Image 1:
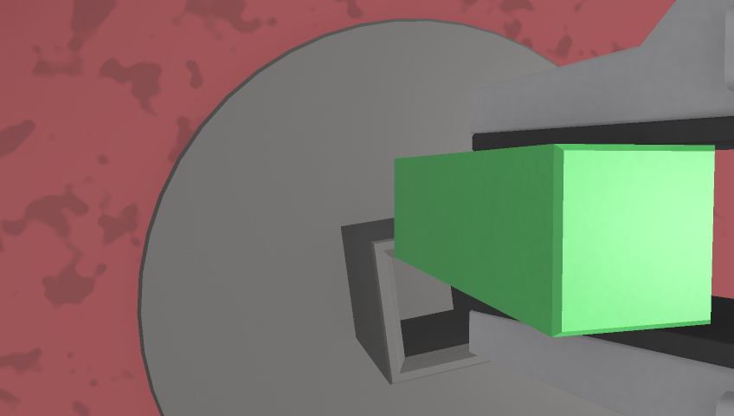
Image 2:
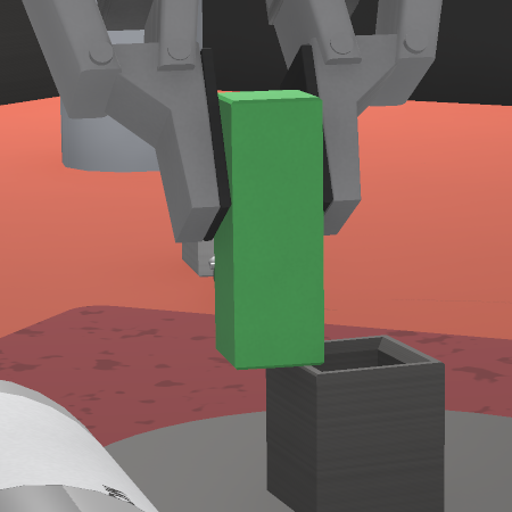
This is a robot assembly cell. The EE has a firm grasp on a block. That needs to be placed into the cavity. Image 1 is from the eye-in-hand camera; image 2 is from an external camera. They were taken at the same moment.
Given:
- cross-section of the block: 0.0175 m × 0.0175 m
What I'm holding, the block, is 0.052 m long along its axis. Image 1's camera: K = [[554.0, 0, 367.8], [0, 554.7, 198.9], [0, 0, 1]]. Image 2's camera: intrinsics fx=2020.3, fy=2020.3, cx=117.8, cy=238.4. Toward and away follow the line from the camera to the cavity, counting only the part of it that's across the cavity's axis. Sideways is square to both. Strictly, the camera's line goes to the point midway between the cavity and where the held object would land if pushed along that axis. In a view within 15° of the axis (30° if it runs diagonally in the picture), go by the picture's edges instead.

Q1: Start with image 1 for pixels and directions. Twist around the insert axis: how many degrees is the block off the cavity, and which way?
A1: 8°, clockwise
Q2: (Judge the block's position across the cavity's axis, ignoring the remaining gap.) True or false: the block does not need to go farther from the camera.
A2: False
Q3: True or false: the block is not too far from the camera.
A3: True
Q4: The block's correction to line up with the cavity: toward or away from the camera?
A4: Away
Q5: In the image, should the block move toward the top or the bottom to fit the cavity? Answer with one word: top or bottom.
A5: bottom
